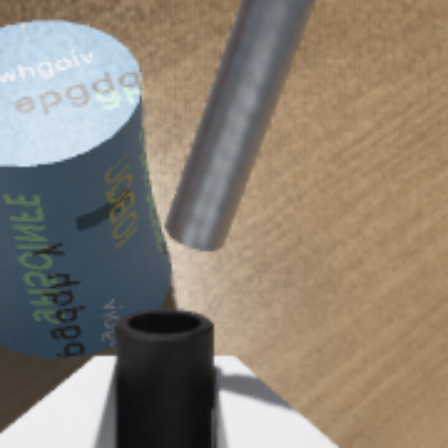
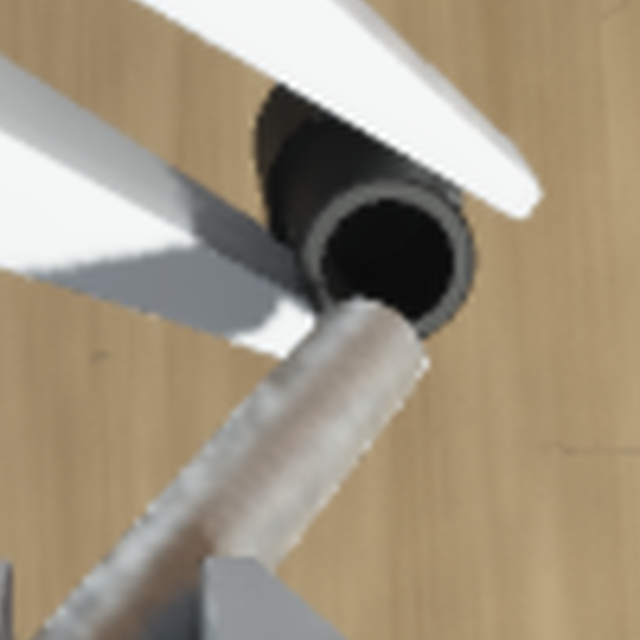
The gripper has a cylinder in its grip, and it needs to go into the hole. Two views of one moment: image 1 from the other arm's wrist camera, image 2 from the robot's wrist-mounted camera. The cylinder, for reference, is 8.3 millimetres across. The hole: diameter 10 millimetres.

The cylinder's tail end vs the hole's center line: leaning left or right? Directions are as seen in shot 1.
right

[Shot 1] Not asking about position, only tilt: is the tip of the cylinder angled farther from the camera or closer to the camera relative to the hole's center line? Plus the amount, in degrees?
farther, 17 deg
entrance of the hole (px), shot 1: (164, 322)
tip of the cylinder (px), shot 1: (194, 233)
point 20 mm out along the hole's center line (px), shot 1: (164, 174)
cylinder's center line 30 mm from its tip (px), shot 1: (271, 20)
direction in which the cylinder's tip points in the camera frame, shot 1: [-0.29, 0.83, 0.47]
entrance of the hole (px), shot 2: (387, 264)
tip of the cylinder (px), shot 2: (365, 354)
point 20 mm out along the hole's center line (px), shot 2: (416, 346)
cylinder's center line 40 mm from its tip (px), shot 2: (144, 620)
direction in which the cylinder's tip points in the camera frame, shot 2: [0.35, -0.35, 0.87]
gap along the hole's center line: 12.4 mm
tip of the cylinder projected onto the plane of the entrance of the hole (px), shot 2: (350, 303)
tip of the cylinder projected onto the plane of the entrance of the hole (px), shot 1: (194, 324)
